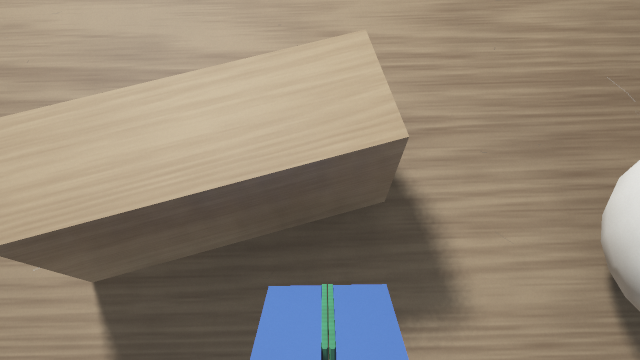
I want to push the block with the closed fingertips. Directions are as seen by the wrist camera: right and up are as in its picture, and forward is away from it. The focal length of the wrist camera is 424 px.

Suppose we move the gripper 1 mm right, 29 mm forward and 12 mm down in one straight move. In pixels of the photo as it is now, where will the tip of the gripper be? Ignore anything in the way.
[328, 322]

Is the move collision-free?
Yes

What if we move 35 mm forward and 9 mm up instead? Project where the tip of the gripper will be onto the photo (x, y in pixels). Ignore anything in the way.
[326, 257]

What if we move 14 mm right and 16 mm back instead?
[391, 338]
